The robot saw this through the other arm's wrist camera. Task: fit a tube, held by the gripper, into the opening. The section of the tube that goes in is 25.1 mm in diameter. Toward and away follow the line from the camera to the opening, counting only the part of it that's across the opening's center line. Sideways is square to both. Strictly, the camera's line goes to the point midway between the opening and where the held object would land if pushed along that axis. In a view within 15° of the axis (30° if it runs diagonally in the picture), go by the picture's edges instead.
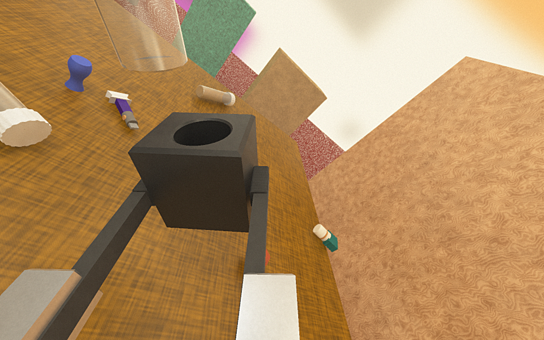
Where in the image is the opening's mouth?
(202, 130)
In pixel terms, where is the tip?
(156, 63)
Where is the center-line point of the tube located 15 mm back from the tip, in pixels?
(142, 19)
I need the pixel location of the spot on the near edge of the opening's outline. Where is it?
(207, 143)
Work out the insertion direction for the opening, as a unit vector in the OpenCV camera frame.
[0.00, 0.79, 0.62]
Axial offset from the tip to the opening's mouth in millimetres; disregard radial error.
30.3 mm
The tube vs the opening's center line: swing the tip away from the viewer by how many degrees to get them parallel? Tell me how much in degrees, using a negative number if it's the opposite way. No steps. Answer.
-6
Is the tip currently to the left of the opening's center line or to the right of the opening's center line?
Left
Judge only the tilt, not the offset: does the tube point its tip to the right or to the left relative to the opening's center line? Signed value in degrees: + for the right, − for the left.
0
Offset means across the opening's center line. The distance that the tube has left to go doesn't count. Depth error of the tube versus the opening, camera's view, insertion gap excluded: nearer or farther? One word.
farther
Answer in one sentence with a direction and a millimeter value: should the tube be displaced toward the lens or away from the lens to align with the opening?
It should be displaced 6.4 mm toward the lens.
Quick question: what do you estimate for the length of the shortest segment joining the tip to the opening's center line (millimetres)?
13.2 mm
